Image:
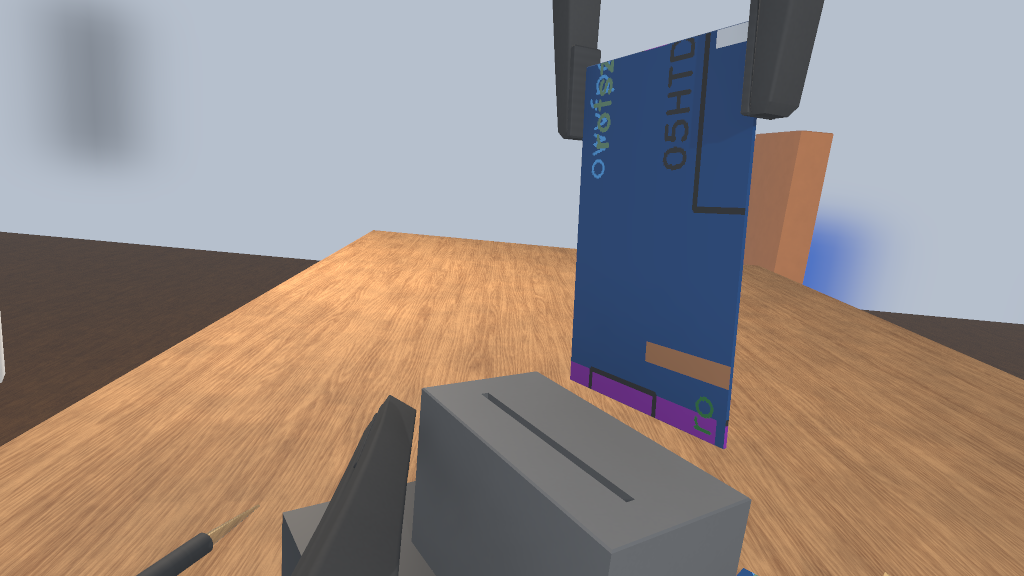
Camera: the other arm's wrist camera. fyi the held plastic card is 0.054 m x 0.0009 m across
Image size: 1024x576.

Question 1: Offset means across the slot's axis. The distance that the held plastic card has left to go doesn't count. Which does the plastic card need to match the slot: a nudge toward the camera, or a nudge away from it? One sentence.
It needs a nudge toward the camera.
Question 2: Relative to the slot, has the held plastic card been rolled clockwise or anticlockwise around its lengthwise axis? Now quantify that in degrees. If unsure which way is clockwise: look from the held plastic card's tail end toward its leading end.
3° clockwise
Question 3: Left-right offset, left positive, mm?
-20 mm
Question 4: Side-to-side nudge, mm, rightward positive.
-20 mm
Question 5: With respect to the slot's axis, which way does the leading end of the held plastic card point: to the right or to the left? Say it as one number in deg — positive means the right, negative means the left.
4
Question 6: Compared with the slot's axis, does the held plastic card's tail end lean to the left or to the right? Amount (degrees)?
4° left
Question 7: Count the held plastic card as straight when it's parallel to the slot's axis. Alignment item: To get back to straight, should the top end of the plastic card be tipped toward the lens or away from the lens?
The top end should be tipped 4° toward the lens.
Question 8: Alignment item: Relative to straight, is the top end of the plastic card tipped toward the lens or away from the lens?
The top end is tipped 4° away from the lens.
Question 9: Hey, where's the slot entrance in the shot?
(545, 438)
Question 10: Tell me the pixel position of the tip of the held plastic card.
(636, 409)
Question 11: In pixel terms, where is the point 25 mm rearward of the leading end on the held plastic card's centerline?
(642, 310)
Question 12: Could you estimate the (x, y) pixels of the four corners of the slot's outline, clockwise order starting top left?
(481, 394), (488, 392), (634, 499), (626, 502)
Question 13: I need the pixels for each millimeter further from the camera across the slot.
2.0
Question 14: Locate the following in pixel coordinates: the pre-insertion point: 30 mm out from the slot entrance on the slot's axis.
(560, 312)
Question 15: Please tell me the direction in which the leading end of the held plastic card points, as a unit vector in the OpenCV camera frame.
[-0.04, 0.99, 0.14]
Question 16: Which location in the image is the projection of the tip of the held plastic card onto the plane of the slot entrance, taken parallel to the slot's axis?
(633, 425)
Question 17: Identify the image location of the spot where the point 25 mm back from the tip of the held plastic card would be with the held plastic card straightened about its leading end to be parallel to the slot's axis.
(650, 312)
